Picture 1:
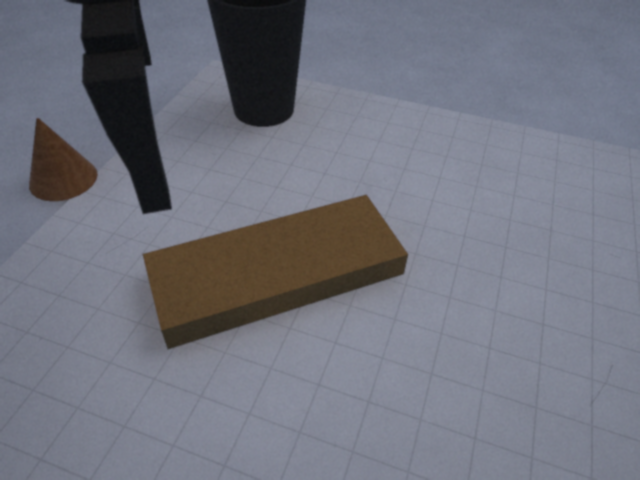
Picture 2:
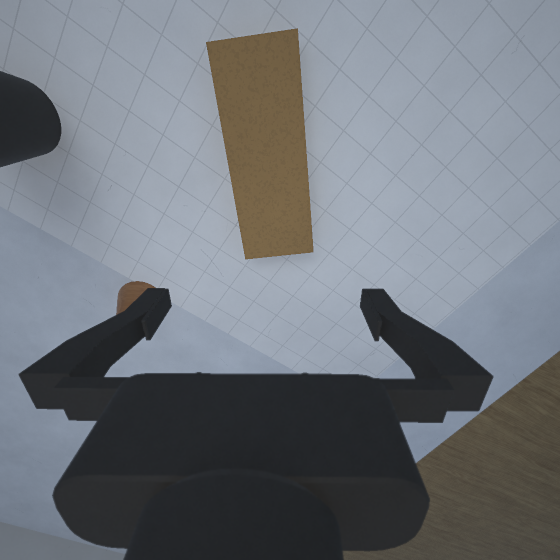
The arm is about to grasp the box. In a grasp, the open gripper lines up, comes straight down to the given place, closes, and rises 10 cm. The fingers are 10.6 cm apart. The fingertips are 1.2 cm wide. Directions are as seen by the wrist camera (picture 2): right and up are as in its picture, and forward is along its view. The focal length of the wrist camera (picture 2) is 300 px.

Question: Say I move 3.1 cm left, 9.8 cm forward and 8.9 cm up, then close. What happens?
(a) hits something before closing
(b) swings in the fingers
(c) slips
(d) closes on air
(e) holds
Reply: a

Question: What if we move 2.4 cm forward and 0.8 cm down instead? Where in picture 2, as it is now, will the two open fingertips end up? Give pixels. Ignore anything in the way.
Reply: [184, 307] and [350, 307]

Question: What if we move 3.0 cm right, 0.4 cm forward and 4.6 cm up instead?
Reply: [224, 217] and [410, 216]

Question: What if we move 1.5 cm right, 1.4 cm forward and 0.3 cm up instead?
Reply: [204, 291] and [379, 291]

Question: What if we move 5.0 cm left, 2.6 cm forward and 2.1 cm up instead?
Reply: [107, 263] and [272, 263]

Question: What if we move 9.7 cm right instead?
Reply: [344, 297] and [535, 297]

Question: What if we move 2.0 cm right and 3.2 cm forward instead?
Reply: [217, 294] and [377, 294]

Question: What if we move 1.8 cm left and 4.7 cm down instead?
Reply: [137, 380] and [327, 381]

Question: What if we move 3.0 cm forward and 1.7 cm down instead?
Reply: [187, 319] and [348, 320]
